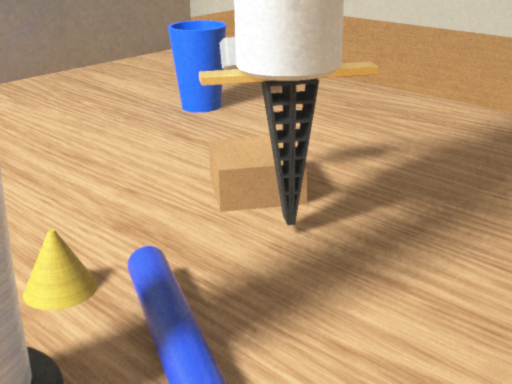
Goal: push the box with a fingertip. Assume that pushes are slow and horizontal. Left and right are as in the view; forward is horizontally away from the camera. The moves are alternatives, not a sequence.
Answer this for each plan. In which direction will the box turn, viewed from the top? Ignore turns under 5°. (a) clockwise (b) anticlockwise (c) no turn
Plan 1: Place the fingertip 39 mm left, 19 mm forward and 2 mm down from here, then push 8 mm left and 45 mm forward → a
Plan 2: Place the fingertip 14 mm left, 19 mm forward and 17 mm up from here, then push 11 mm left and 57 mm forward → c
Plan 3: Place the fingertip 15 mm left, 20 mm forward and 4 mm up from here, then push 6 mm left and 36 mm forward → c
